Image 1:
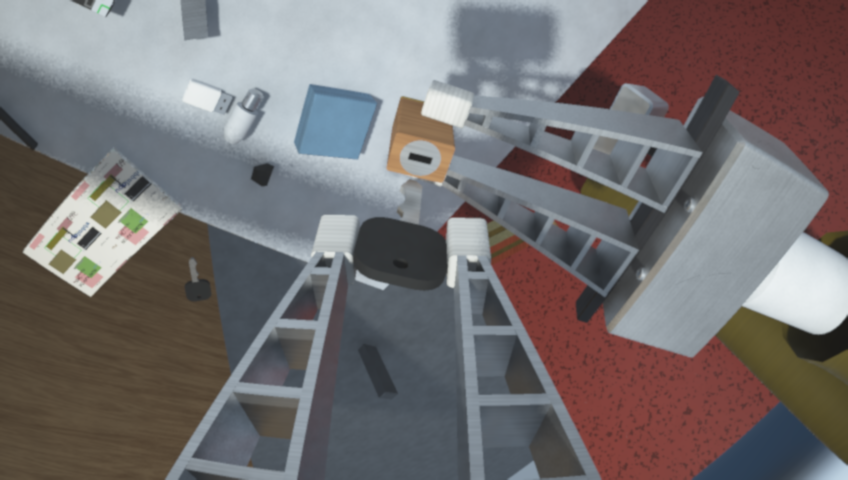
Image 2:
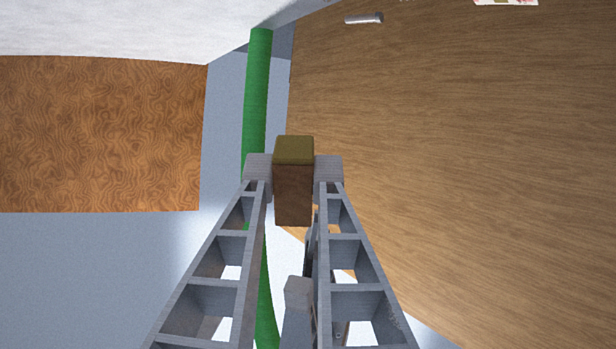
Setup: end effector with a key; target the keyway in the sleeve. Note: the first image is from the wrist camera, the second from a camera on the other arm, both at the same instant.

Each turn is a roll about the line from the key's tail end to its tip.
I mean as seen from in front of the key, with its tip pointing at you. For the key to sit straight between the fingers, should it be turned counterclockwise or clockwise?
Clockwise
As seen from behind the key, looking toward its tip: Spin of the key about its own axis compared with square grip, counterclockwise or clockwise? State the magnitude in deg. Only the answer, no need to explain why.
13° clockwise
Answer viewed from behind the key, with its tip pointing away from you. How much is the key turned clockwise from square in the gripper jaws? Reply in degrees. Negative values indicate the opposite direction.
13
